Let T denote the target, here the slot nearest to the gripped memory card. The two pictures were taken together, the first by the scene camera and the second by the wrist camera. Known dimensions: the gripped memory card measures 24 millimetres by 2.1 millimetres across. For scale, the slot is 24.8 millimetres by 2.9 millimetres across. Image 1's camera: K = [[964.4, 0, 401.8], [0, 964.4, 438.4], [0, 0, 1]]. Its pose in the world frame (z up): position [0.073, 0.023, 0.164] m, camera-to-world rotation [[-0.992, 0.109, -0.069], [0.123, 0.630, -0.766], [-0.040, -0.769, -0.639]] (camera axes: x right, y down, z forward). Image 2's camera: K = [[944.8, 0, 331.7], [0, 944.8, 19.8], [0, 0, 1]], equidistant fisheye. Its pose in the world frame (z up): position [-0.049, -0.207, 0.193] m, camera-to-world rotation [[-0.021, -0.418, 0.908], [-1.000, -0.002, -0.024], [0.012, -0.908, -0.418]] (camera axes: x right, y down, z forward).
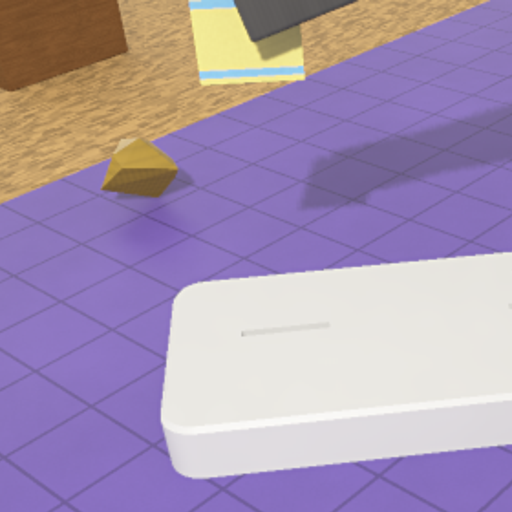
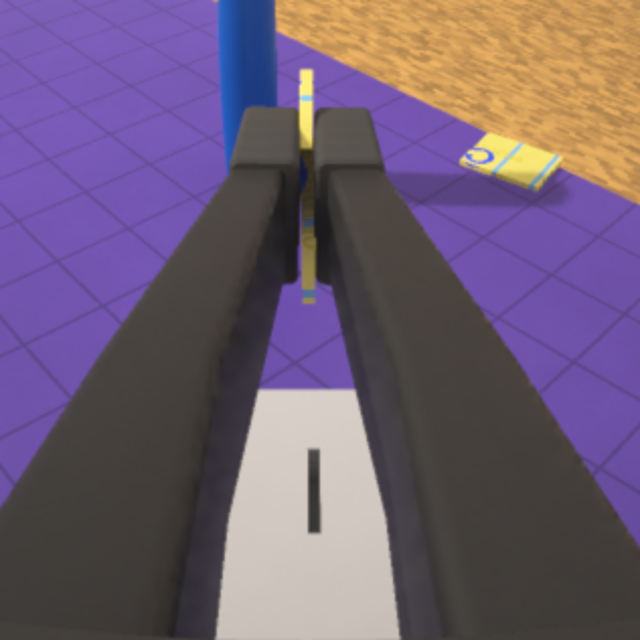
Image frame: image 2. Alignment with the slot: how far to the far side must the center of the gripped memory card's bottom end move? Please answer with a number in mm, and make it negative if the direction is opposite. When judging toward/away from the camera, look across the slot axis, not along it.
+0.5
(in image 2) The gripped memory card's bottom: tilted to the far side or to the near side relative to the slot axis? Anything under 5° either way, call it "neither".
neither
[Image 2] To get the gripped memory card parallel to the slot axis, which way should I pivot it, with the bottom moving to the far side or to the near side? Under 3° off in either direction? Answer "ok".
ok
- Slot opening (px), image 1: (285, 329)
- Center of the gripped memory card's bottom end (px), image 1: (253, 81)
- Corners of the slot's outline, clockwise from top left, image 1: (241, 330), (329, 322), (330, 327), (241, 336)
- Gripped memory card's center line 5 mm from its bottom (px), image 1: (250, 59)
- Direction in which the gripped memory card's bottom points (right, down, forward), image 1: [0.01, 0.76, 0.64]
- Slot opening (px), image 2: (313, 489)
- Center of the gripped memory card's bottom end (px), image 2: (308, 258)
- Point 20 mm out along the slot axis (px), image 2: (313, 434)
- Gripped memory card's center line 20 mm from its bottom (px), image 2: (307, 167)
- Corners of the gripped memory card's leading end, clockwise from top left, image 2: (303, 216), (314, 216), (315, 304), (302, 304)
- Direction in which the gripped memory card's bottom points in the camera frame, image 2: [0.00, 0.90, 0.44]
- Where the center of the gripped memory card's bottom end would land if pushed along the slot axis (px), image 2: (309, 491)
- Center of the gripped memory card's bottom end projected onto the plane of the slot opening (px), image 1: (287, 330)
